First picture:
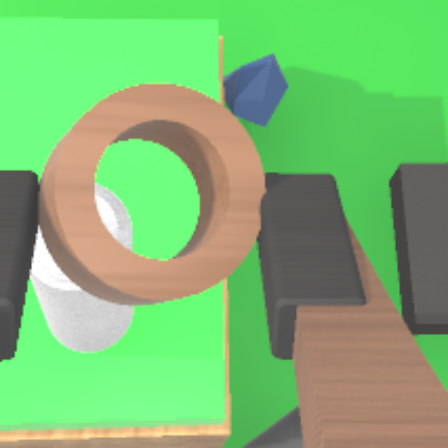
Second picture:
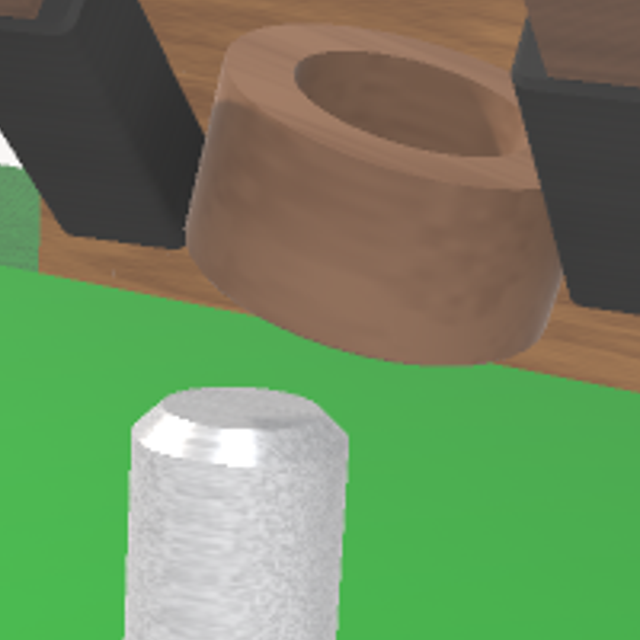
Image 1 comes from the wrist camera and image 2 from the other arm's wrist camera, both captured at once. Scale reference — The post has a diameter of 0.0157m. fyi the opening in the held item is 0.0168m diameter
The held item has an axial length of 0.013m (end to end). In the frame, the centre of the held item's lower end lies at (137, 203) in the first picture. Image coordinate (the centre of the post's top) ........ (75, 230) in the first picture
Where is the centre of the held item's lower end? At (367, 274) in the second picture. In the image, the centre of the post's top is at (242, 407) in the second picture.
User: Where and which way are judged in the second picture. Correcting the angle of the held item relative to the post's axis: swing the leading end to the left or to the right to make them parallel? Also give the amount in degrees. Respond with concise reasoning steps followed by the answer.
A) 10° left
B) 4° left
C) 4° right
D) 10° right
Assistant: Leading end at (367, 274)
10 mm back along its center line: (402, 145)
If it were straight, that would be at (376, 133)
The difference has a component of 26.0 px to the right
At about 14.58 px/mm, that's 26.0 / 14.58 = 1.8 mm
Its rear end leans asin(1.8 / 10) = 10° that way, so its leading end points to the left
=> D
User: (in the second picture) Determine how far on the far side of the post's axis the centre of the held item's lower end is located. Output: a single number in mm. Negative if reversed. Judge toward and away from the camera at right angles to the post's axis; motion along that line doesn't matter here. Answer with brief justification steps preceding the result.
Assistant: The second picture: leading end at (367, 274), post at (242, 407)
The first picture: leading end at (137, 203), post at (75, 230)
Let g be the gap along the axis, d the offset away from the second picture's camera, and s the offset to the right in the second picture
s ≈ 8.3 mm
In the second picture it looks 9.8 mm out along the axis: 0.96 g + 0.27 d - 0.01 s = 9.8
In the first picture it looks 1.7 mm out along the axis: 0.27 g + 0.96 d + 0.11 s = 1.7
Solving: g = 10.9 mm, d = -2.3 mm
=> -2.3
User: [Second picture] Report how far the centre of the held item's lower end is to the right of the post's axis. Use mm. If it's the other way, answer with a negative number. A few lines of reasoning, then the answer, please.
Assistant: Leading end at (367, 274), post at (242, 407)
Gap along the axis ≈ 10.8 mm
Pushed straight on, it lands at (357, 423)
Its miss has a component of 115.6 px to the right
Scale that way ≈ 13.94 px/mm
Offset = 115.6 / 13.94 = 8.3 mm
=> 8.3
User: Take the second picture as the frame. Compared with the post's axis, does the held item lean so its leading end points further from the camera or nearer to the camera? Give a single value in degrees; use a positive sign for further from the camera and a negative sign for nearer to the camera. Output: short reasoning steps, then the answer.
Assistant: If it were straight, the held item would be seen about 78° from end-on
It's seen about 66° from end-on
Its rear end leans 78 - 66 = 12° nearer to the camera, so its leading end points further from the camera
=> 12
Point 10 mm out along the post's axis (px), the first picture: (71, 210)
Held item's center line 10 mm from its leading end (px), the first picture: (156, 192)
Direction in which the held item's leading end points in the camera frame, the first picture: [-0.35, 0.28, 0.90]
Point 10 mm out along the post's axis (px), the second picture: (249, 272)
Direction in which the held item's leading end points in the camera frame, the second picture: [-0.26, 0.85, 0.46]
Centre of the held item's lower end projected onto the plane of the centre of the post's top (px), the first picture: (137, 225)
